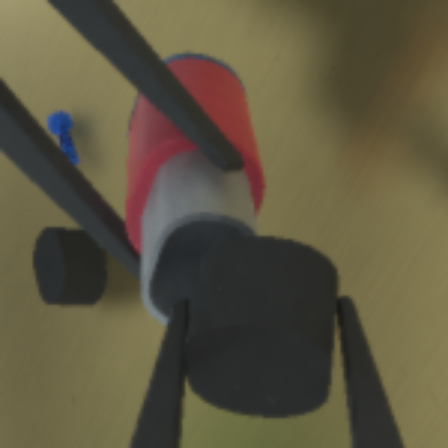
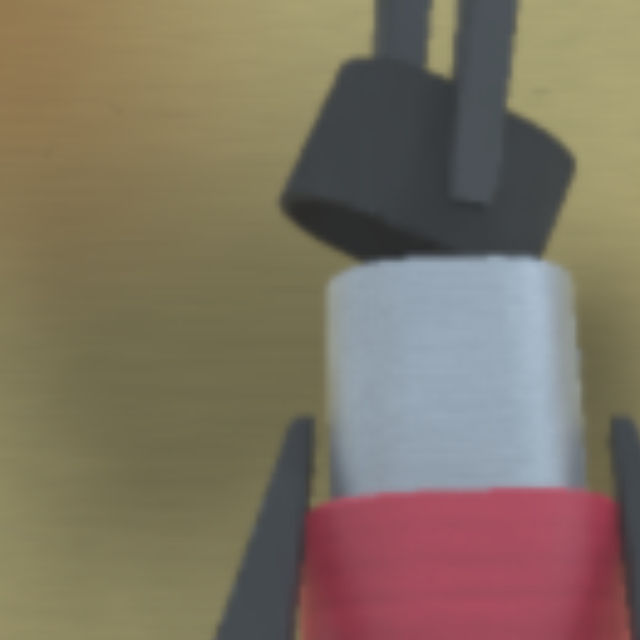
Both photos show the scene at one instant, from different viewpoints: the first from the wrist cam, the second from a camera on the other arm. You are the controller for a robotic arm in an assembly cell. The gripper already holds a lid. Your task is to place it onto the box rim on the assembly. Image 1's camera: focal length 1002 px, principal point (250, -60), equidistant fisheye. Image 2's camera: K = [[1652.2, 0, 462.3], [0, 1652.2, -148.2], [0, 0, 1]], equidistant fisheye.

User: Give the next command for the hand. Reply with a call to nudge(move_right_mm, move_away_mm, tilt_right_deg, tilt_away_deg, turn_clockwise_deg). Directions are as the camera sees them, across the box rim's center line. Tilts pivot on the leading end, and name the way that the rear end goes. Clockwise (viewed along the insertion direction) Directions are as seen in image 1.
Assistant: nudge(-10.7, 0.5, 14, -20, 20)
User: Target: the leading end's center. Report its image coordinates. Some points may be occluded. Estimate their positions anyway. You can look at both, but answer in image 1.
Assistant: (269, 287)
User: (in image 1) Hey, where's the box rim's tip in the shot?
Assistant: (201, 274)
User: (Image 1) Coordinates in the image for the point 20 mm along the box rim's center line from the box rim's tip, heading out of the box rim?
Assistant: (208, 346)
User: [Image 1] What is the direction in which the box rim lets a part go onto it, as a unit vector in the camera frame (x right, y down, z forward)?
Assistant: [-0.10, -0.25, 0.96]
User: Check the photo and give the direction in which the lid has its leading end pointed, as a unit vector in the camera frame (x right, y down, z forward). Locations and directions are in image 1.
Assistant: [0.12, -0.58, 0.81]
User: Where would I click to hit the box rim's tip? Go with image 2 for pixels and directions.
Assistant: (449, 289)
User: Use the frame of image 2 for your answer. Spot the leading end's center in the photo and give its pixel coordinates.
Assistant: (398, 255)
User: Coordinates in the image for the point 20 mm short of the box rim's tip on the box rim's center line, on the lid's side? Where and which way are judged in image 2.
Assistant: (441, 110)
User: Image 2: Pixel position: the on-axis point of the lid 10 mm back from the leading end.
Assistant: (433, 174)
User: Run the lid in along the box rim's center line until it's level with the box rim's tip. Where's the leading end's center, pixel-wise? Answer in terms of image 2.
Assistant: (400, 321)
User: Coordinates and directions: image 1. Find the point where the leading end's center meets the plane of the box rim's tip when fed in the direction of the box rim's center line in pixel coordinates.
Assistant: (264, 263)
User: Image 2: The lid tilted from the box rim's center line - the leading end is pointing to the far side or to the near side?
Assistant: Far side
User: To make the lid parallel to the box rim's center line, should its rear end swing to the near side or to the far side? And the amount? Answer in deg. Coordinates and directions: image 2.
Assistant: Far side, 5 degrees
